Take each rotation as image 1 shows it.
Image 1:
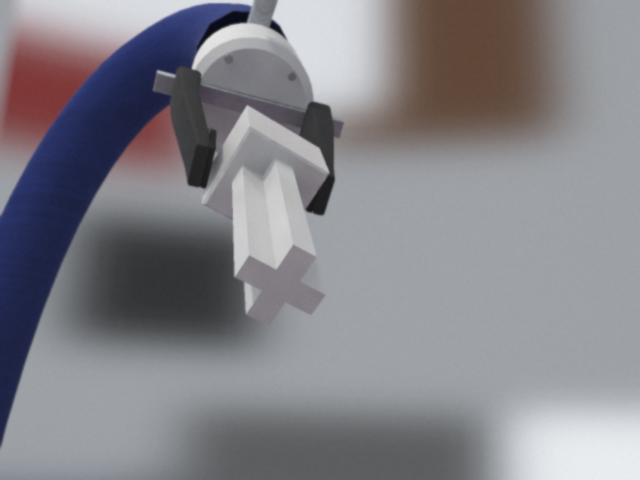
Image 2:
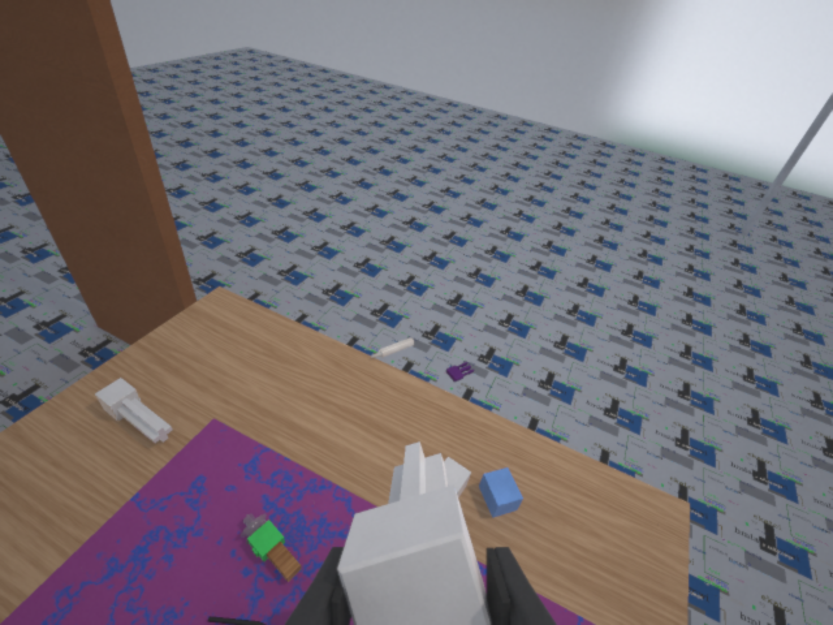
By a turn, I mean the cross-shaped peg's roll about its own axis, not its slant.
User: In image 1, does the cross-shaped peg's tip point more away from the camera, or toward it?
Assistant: Toward
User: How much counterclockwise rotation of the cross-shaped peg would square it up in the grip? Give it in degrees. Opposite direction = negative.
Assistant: +17
